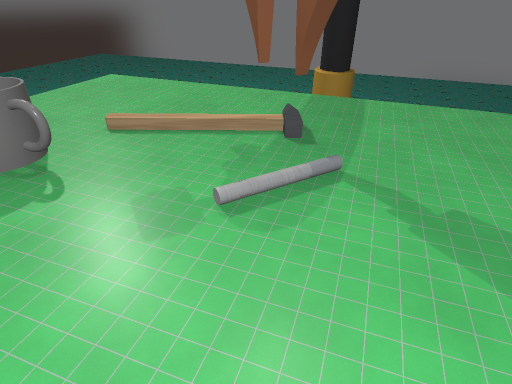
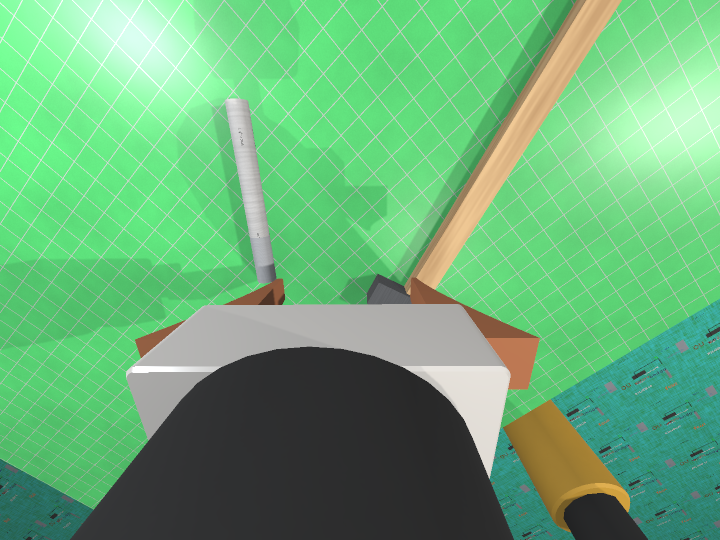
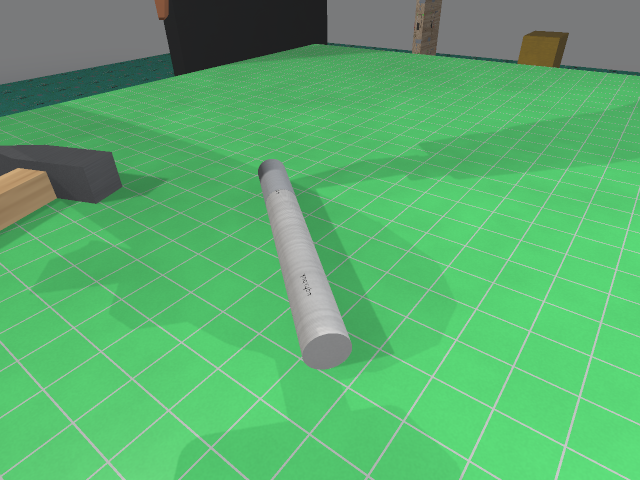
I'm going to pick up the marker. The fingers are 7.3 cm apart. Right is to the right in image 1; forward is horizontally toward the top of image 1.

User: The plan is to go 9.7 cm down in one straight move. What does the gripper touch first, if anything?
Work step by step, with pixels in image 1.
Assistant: Path of the gripper's tip: (281, 68) to (276, 151)
Height above the table: 9.2 cm to -0.5 cm
After 9.3 cm, a finger hits the table at (258, 138).
Answer: The table
